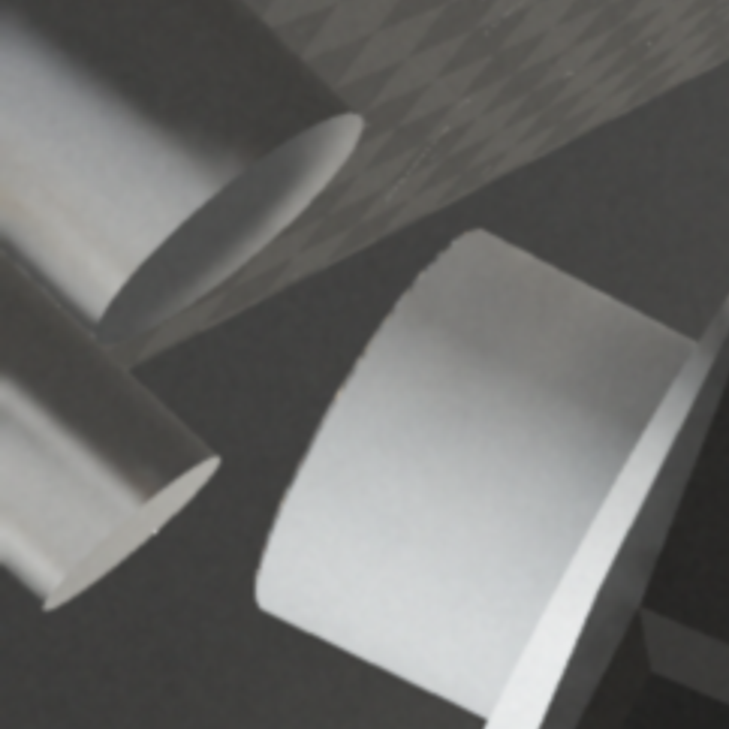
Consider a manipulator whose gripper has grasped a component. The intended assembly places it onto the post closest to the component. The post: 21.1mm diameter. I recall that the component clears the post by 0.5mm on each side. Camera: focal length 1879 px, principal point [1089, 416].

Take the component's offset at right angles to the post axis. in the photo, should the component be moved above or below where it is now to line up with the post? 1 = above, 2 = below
1
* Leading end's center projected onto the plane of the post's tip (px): [210, 257]
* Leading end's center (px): [374, 415]
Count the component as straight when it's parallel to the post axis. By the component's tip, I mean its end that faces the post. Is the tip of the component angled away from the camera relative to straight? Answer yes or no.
yes
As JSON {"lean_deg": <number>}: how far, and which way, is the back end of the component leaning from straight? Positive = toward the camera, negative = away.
{"lean_deg": 5}
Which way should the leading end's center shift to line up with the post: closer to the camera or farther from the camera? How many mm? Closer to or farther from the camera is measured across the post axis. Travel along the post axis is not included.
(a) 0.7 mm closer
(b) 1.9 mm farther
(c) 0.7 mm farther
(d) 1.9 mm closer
d
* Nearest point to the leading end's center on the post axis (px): [399, 389]
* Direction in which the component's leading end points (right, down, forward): [-0.87, -0.47, -0.14]
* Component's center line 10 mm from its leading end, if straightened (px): [487, 524]
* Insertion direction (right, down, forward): [-0.68, -0.71, -0.16]
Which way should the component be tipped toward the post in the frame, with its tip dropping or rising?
rising
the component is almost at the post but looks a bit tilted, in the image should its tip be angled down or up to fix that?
its tip should be angled up.
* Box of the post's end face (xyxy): [95, 113, 362, 344]
